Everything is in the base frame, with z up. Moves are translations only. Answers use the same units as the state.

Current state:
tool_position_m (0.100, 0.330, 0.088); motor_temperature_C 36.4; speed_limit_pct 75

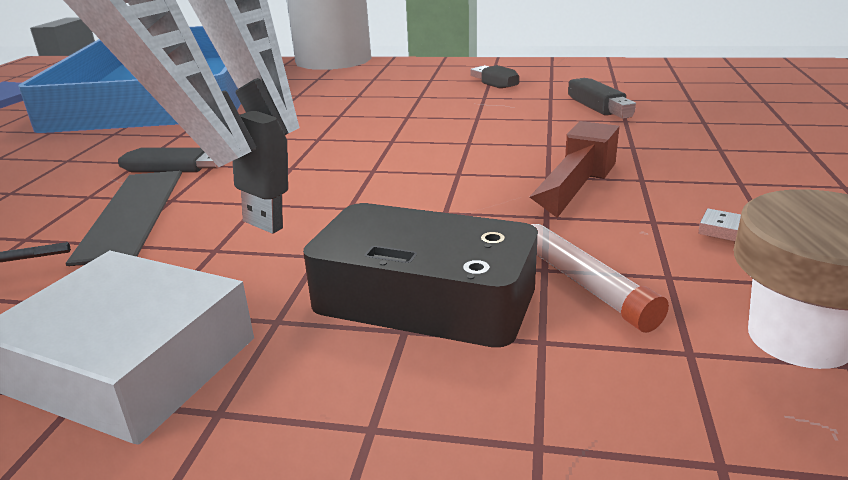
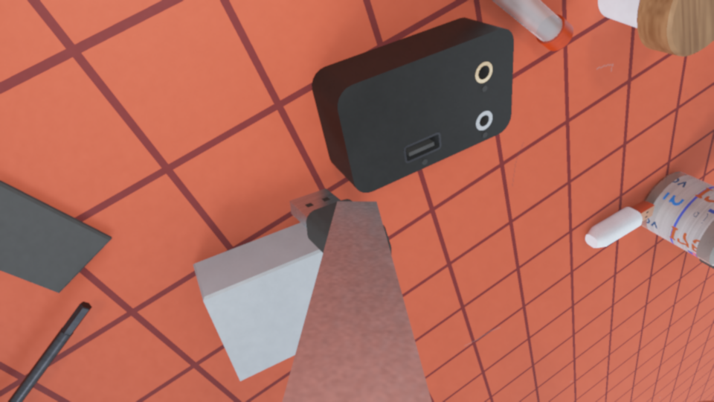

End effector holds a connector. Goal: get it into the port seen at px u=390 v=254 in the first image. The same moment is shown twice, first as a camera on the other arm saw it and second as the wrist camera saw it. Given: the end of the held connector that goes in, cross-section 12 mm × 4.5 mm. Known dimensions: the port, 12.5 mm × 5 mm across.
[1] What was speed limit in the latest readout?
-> 75%
